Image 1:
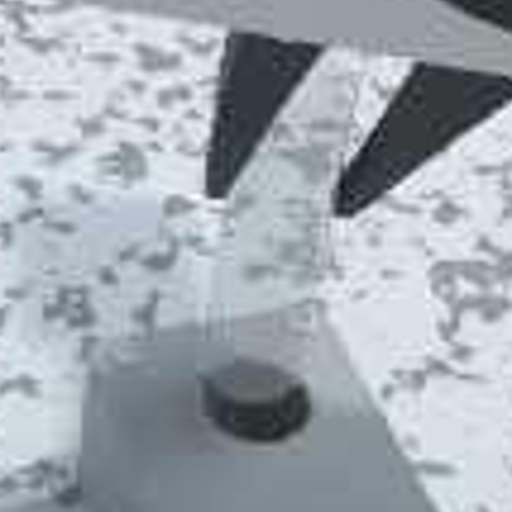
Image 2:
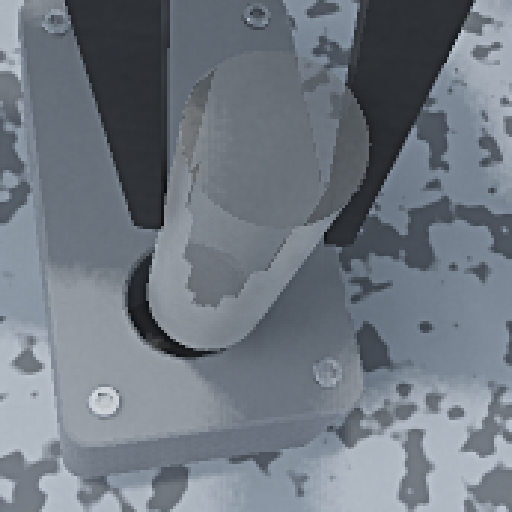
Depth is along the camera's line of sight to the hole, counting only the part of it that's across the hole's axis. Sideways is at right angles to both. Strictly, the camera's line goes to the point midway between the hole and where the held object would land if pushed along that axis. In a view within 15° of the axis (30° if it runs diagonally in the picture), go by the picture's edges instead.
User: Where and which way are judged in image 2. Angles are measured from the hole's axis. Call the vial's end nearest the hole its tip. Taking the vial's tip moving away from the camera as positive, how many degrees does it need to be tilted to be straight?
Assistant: -5°
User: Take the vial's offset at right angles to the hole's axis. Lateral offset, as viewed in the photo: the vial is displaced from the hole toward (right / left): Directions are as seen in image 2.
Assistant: Right
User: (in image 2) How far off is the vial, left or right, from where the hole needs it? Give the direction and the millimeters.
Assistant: 2.0 mm right
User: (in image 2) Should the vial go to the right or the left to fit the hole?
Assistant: It should go to the left.
